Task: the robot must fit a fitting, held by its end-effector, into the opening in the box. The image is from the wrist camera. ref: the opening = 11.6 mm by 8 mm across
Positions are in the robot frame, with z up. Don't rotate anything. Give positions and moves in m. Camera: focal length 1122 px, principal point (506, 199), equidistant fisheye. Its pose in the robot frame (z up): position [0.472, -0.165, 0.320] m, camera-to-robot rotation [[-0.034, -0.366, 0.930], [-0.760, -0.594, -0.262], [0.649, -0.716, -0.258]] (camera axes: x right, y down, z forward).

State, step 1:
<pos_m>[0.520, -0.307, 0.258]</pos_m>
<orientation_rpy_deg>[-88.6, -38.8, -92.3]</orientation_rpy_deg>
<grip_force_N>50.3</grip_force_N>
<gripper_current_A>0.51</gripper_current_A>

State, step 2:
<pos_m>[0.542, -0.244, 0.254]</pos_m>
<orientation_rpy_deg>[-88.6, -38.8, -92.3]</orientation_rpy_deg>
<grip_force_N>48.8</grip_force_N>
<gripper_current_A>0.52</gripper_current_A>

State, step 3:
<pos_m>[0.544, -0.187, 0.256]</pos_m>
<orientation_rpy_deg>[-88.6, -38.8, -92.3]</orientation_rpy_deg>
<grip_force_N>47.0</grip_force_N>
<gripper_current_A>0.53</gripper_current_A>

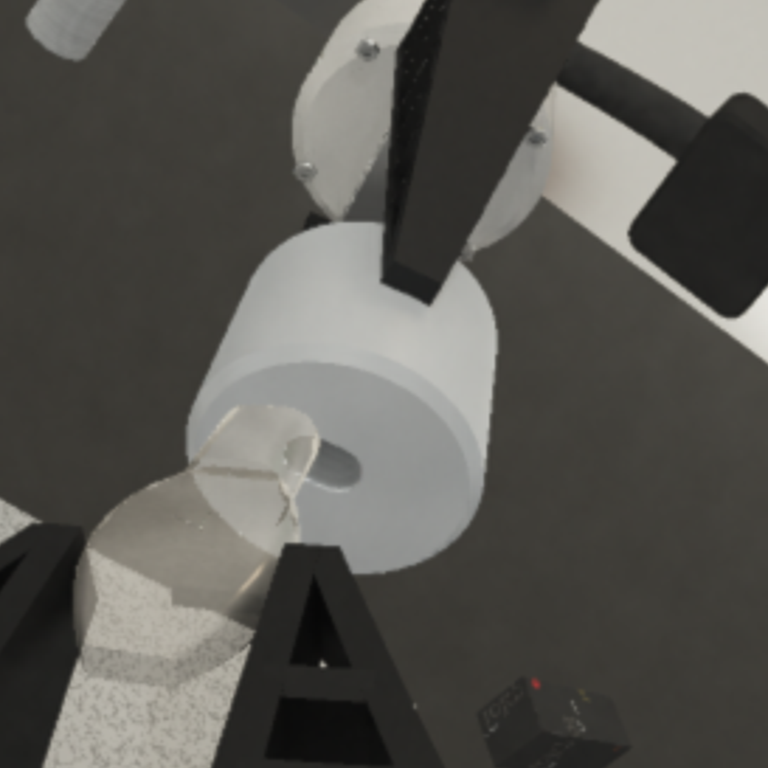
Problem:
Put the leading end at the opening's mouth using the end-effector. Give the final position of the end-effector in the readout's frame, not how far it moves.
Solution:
[0.573, -0.203, 0.238]
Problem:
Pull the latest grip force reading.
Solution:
47.0 N
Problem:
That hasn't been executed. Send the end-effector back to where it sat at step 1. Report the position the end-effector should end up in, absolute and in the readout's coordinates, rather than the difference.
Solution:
[0.520, -0.307, 0.258]
